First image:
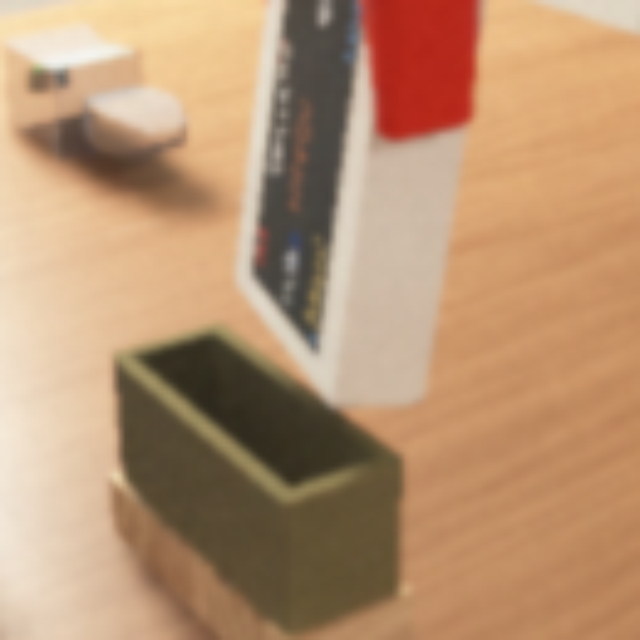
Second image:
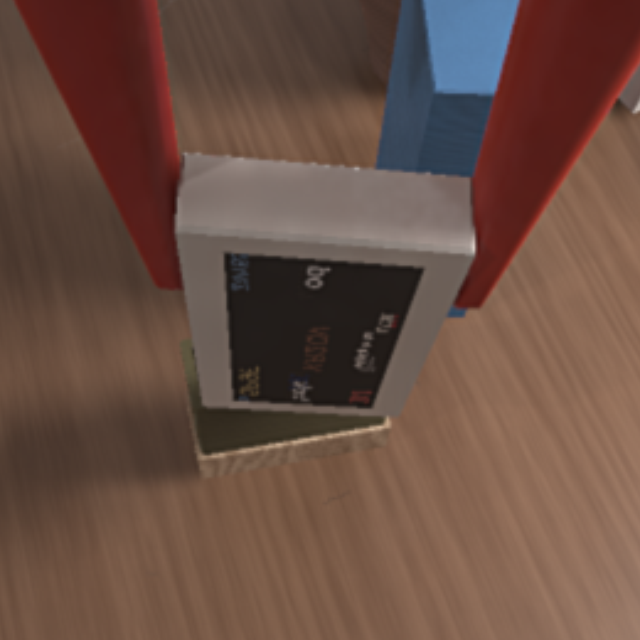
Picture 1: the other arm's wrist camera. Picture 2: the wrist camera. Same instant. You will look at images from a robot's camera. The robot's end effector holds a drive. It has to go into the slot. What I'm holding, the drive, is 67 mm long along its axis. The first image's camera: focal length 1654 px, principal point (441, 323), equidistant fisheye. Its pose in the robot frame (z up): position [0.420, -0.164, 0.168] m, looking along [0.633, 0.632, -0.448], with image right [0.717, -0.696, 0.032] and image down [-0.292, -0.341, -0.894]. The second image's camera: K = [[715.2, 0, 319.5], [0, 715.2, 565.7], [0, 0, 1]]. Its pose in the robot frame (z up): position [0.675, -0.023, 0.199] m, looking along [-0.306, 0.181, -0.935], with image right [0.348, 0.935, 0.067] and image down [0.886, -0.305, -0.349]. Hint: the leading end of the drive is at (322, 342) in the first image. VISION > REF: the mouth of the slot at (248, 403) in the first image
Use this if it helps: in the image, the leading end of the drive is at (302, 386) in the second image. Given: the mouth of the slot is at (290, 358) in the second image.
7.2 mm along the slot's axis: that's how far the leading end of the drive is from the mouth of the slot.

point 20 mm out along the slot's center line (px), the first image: (246, 292)
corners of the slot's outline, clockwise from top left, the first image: (130, 355), (214, 331), (381, 457), (290, 489)
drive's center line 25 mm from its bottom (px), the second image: (309, 334)
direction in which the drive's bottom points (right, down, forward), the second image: [-0.09, 0.22, 0.97]
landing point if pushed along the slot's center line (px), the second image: (301, 402)
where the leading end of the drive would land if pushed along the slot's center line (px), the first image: (322, 380)

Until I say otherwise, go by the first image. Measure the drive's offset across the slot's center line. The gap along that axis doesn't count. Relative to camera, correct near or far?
Near

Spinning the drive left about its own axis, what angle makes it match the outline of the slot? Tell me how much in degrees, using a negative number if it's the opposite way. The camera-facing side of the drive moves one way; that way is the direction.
-14

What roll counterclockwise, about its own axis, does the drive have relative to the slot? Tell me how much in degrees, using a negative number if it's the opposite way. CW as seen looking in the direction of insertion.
-14

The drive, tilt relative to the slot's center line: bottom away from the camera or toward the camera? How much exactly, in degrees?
toward, 4 degrees

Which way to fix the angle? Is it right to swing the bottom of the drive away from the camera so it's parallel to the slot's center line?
yes

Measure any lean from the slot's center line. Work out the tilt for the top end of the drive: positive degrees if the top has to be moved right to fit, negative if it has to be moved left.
-7°

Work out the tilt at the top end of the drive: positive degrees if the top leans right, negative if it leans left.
+7°

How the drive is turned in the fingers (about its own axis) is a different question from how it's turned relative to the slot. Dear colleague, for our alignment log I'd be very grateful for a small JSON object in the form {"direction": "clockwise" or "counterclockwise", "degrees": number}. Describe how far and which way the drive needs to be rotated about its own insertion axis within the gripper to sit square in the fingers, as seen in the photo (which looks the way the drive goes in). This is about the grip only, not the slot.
{"direction": "clockwise", "degrees": 2}

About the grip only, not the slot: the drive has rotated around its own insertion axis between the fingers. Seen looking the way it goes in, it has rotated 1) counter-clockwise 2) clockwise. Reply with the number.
1
